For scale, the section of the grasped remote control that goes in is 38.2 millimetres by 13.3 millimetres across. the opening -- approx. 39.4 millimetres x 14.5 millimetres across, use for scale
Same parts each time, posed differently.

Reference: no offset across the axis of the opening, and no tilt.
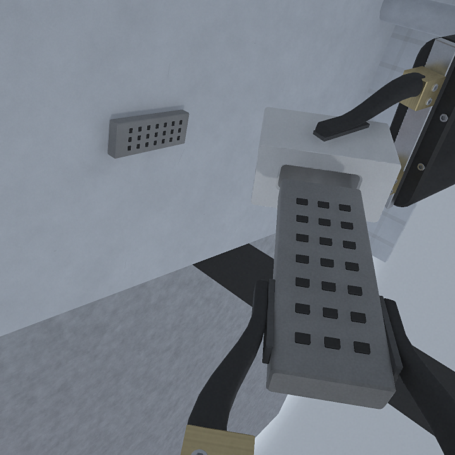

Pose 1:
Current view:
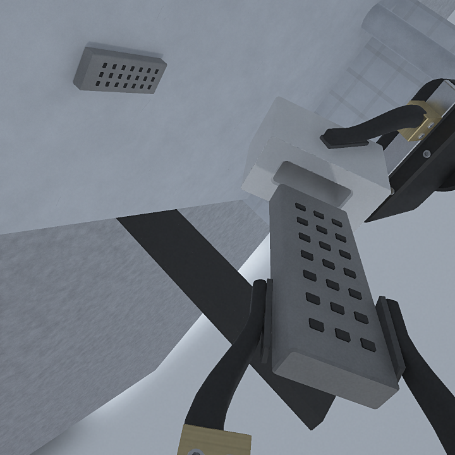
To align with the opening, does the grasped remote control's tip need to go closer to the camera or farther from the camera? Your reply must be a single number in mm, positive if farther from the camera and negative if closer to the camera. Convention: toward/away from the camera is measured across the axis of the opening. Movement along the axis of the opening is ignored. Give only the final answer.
-3.7

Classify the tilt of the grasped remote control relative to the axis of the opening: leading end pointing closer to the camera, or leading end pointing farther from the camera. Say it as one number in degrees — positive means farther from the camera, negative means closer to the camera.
+10

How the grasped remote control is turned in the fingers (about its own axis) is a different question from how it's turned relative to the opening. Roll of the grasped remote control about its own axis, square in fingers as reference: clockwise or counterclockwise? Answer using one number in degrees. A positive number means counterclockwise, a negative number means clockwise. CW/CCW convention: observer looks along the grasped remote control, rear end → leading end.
-18

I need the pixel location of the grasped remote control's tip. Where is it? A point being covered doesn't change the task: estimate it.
(307, 207)

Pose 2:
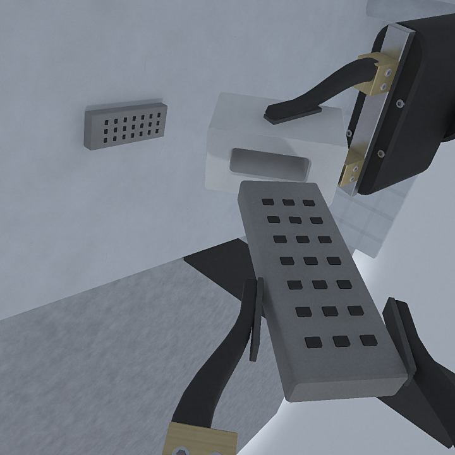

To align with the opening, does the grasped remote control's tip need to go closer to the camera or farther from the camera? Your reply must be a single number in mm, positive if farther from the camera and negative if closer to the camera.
-4.8

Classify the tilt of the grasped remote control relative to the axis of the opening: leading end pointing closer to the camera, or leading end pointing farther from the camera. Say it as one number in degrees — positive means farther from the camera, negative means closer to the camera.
-1

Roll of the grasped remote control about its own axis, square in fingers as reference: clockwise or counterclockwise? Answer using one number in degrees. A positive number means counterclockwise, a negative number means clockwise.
-3

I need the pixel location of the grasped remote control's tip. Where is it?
(277, 191)

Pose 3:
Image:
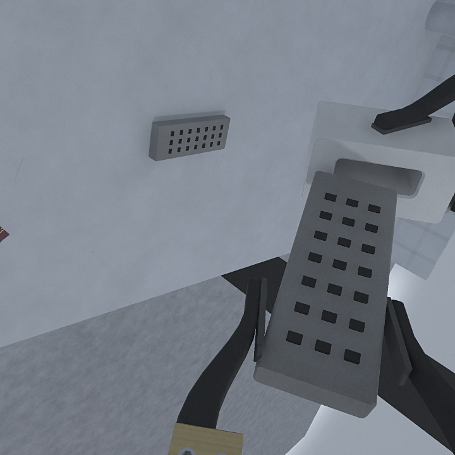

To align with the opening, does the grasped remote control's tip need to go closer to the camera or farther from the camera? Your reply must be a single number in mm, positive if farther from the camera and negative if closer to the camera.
-1.6

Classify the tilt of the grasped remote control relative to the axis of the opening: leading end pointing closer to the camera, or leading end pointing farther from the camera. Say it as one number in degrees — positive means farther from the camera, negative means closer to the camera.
-5

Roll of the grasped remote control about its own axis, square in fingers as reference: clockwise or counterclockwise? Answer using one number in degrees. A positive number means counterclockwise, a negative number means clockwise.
+1

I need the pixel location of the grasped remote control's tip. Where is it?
(353, 189)
